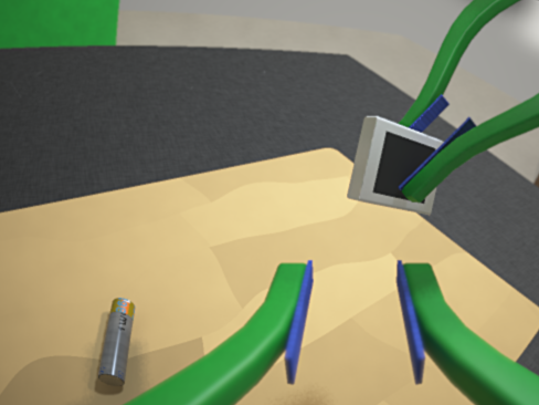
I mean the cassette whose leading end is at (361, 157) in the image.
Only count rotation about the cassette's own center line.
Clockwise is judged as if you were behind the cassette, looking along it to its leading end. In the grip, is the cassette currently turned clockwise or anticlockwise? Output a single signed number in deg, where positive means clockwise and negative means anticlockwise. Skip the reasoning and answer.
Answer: 30
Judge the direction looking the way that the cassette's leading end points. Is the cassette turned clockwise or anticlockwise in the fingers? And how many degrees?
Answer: 30 degrees clockwise
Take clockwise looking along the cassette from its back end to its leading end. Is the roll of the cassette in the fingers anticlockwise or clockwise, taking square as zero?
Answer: Clockwise
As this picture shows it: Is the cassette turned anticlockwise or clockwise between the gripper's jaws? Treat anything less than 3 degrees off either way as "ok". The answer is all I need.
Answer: Anticlockwise
